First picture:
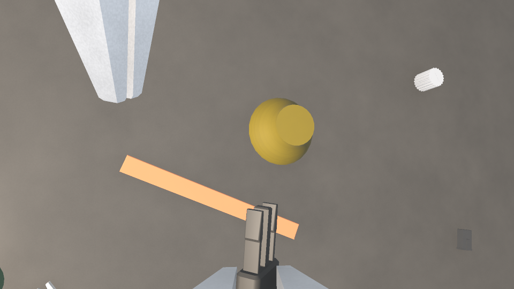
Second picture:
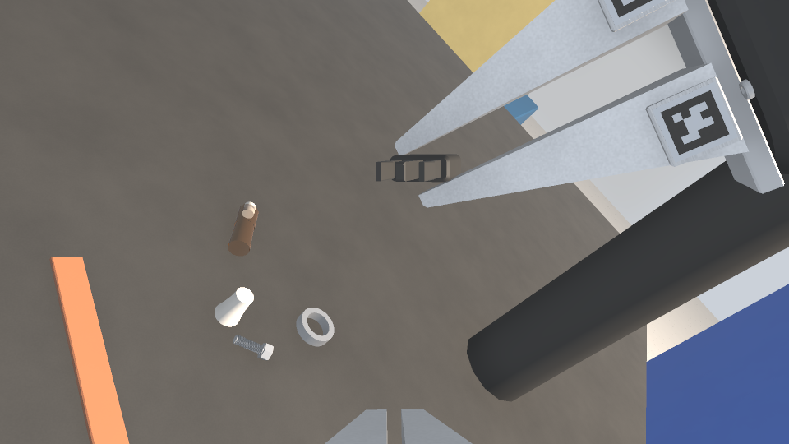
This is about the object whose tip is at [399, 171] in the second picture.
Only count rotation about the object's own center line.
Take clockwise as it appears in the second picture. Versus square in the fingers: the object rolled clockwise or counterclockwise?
Clockwise
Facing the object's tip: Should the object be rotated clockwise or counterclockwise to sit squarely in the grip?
Counterclockwise
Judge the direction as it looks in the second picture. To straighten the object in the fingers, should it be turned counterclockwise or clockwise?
Counterclockwise
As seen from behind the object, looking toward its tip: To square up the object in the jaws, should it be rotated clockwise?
Yes
